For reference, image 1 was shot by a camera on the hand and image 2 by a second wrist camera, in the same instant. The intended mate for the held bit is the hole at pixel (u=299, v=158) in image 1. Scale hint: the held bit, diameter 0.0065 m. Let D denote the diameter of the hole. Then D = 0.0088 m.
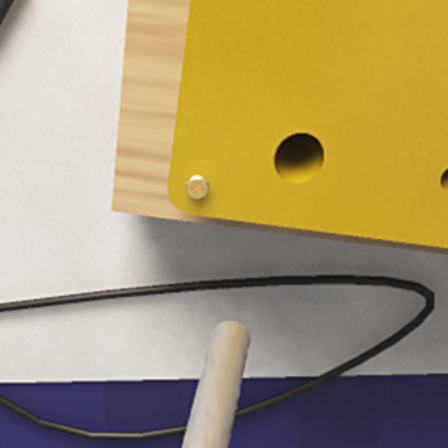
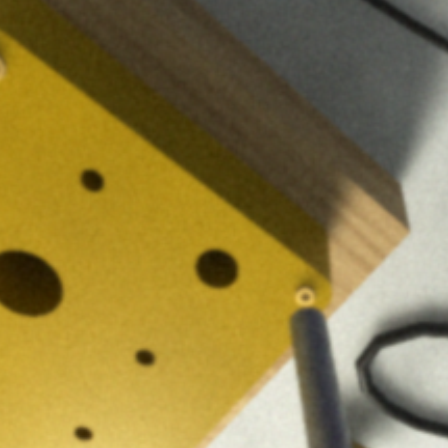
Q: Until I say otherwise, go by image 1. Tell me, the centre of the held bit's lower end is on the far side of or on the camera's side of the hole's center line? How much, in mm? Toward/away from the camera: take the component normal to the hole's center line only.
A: Far side, 16 mm
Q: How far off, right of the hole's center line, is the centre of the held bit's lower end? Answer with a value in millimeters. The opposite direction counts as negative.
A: -12
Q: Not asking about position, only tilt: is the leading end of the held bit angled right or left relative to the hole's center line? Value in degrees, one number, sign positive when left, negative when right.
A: -6
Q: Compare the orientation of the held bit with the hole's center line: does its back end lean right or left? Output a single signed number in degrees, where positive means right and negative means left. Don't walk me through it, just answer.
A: -6
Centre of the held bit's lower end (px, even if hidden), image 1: (231, 336)
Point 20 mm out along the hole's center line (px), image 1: (303, 206)
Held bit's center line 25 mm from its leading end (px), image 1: (210, 425)
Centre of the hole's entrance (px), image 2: (217, 269)
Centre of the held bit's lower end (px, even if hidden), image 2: (307, 320)
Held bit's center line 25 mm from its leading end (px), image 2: (324, 417)
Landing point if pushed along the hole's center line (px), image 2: (305, 230)
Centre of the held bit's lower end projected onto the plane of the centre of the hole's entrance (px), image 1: (233, 247)
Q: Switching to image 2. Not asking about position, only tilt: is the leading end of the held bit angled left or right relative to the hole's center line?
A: Left
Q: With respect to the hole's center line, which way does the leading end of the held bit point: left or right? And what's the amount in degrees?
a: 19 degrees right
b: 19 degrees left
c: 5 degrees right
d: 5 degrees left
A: d
